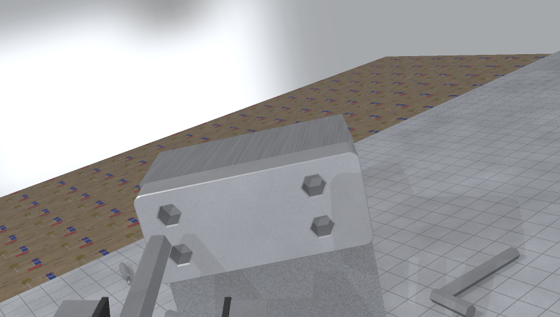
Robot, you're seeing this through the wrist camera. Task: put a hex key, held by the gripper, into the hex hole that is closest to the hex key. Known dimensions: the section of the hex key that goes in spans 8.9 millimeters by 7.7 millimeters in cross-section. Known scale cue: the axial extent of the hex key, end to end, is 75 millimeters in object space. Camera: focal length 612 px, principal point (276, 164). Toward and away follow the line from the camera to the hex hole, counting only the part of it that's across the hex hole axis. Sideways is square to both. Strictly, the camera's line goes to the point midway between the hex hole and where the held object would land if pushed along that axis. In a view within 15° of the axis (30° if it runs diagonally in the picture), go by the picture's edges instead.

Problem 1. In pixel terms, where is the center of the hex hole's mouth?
(169, 215)

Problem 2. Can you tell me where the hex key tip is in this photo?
(158, 244)

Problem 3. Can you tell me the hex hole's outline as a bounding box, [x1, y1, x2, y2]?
[157, 205, 180, 226]

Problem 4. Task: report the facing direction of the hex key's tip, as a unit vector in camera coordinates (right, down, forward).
[-0.05, -0.30, 0.95]

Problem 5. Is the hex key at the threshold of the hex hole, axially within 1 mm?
no

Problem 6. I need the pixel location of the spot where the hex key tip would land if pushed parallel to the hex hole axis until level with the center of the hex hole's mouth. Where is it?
(170, 216)

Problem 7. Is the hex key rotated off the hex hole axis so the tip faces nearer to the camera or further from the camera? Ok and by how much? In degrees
1.6 degrees further

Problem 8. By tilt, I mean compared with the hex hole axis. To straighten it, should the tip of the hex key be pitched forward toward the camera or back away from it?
The tip should be pitched forward toward the camera.

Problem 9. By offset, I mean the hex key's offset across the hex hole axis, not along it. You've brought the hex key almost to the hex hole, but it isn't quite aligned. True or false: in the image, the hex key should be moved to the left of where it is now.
True

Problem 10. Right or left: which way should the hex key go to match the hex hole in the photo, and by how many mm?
Left, 0.7 mm

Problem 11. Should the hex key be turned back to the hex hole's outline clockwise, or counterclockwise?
counterclockwise

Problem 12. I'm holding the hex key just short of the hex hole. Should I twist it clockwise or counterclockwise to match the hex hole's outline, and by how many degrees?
Counterclockwise, 12.3 degrees.

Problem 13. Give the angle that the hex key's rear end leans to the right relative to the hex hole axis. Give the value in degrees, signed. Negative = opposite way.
2.1

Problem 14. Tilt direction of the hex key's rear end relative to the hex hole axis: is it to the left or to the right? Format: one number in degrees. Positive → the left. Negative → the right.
-2.1

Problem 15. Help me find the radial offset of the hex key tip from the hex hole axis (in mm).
0.7
